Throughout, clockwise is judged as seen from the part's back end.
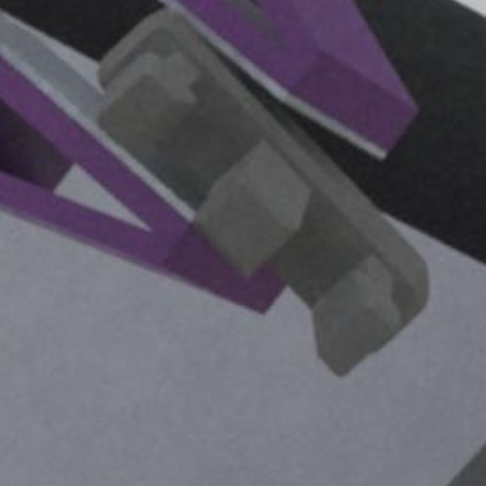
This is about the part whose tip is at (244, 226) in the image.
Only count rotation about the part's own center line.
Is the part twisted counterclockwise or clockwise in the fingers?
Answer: counterclockwise
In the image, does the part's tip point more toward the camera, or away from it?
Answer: toward
